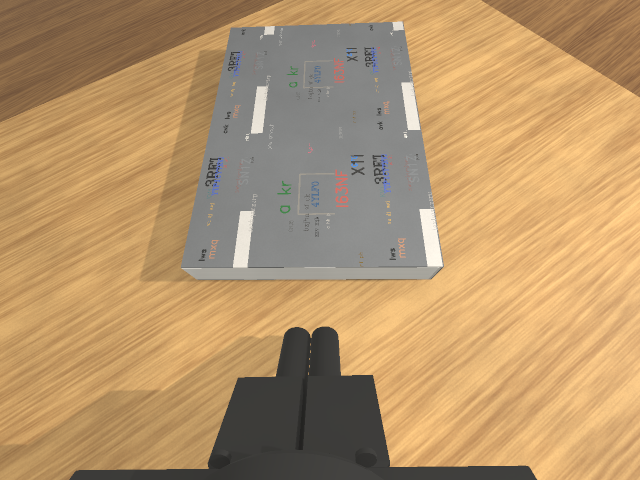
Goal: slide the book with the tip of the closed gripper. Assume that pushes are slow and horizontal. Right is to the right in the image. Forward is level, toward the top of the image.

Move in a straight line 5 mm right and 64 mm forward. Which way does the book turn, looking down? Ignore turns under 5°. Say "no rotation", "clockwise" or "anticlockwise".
no rotation

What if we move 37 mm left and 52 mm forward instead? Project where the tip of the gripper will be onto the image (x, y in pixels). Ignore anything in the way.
[247, 241]

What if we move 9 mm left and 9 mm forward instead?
[293, 317]
